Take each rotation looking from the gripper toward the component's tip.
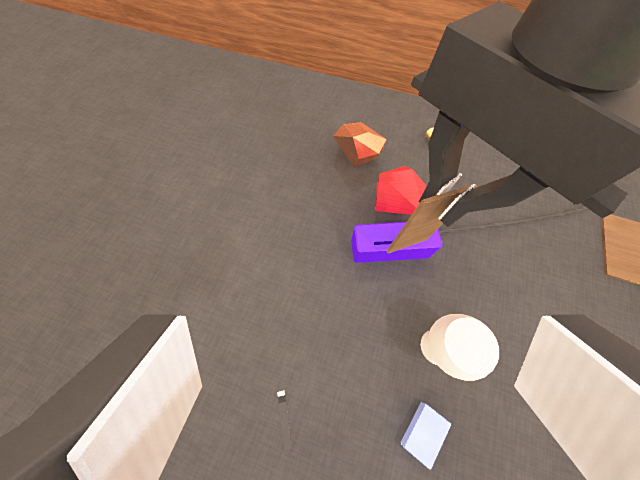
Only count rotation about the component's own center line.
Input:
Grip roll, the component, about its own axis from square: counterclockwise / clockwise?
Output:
Clockwise
